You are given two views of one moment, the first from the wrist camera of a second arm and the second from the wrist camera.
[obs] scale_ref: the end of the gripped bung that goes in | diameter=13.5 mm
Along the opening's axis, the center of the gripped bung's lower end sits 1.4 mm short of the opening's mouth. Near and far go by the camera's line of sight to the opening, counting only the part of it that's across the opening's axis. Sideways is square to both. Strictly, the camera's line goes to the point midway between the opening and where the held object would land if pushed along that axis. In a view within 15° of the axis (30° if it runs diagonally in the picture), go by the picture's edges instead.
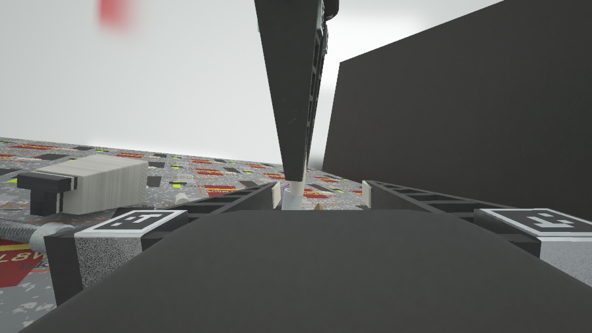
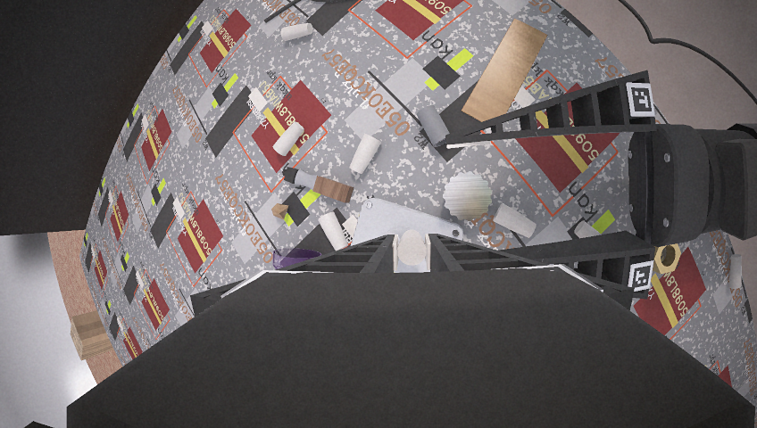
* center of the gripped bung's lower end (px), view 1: (297, 193)
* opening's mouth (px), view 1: (294, 190)
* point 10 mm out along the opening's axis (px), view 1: (295, 179)
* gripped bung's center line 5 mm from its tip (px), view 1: (297, 187)
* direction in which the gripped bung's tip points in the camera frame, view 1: [-0.01, 0.96, 0.28]
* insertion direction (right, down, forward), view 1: [-0.15, 0.98, 0.10]
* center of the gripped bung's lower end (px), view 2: (411, 238)
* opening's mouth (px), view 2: (388, 247)
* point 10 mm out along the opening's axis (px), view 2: (383, 249)
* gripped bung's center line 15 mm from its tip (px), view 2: (411, 244)
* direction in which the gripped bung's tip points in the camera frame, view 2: [0.10, -0.13, 0.99]
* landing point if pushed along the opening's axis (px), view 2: (412, 238)
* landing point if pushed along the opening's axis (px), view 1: (296, 194)
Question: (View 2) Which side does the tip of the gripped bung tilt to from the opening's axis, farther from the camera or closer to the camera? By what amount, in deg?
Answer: 7° farther
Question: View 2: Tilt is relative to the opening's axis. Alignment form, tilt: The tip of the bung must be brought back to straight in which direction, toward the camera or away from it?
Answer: The tip must be brought back 7° toward the camera.
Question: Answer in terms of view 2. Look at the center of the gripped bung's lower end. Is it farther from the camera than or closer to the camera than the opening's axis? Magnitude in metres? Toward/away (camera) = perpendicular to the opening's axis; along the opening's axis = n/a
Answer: 0.0153 m closer
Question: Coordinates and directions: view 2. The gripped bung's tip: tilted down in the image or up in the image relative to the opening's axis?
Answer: up
